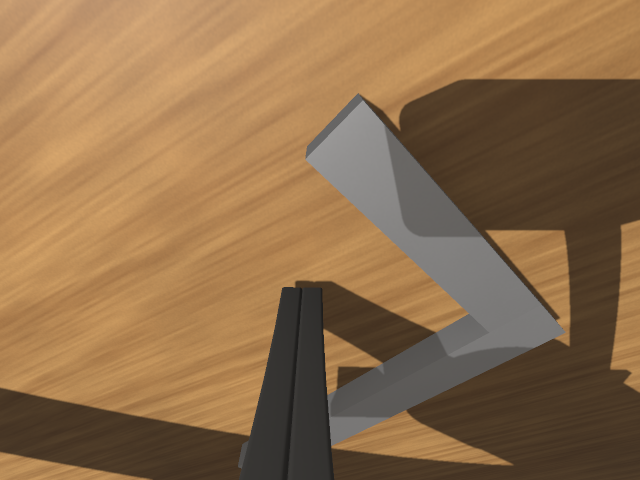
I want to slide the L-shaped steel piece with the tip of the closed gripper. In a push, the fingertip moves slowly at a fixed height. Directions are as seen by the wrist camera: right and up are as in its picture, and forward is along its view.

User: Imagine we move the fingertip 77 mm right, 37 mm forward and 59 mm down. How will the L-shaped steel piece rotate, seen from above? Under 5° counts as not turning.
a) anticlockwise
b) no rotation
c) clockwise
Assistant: b
